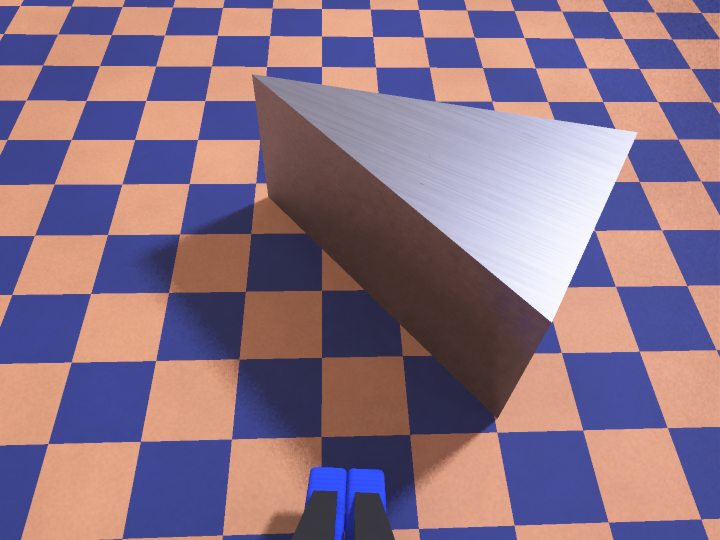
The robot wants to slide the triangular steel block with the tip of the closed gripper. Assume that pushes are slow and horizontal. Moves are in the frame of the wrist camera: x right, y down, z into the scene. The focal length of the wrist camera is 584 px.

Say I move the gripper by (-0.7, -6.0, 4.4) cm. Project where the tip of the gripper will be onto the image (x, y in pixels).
(326, 205)

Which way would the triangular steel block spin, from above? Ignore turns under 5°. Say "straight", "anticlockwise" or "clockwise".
clockwise
